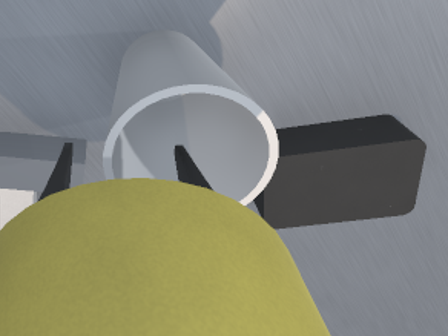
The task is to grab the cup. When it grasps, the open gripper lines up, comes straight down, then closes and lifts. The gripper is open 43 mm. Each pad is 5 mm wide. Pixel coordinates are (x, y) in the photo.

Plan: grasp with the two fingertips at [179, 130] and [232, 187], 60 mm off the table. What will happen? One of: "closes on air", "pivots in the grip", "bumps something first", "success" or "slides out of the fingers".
success
